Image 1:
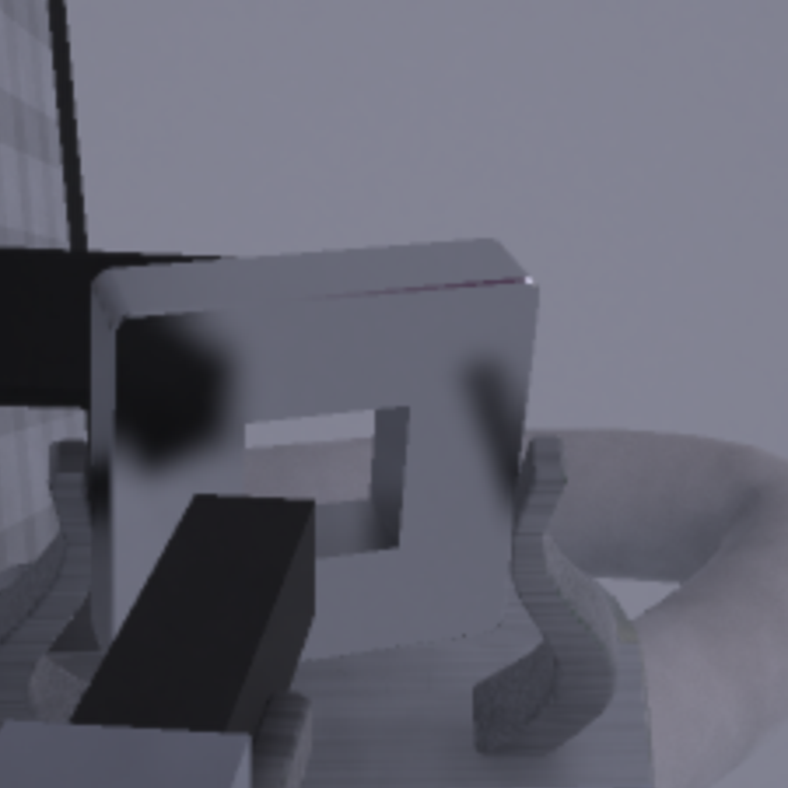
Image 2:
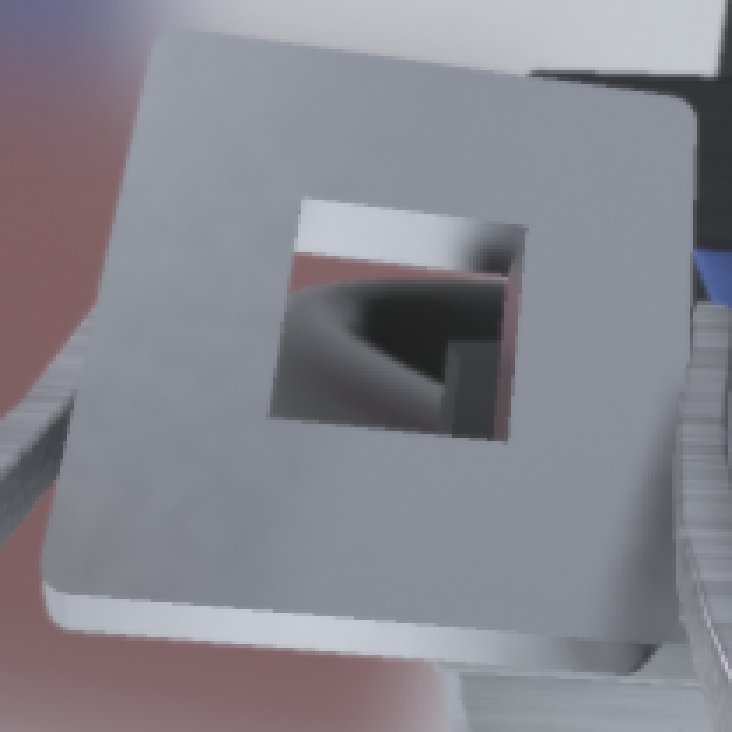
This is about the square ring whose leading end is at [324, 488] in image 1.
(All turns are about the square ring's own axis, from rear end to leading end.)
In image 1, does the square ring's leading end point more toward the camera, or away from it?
toward
